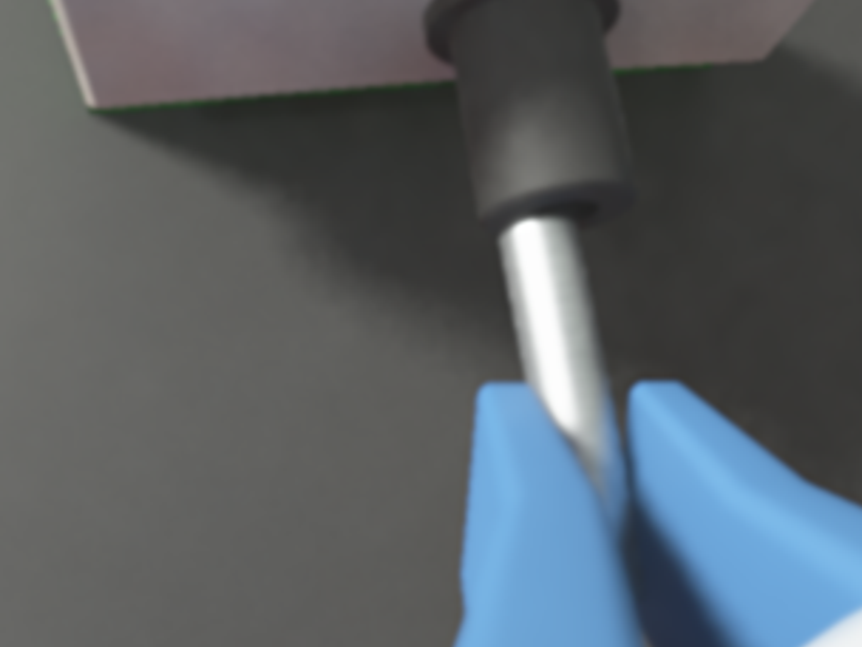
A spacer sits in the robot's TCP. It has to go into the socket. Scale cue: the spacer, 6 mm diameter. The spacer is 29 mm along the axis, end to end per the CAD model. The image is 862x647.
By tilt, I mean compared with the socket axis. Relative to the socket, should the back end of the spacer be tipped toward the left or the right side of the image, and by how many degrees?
Toward the left side, 2 degrees

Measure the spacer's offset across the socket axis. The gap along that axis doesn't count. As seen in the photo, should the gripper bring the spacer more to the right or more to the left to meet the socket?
It should bring it more to the right.
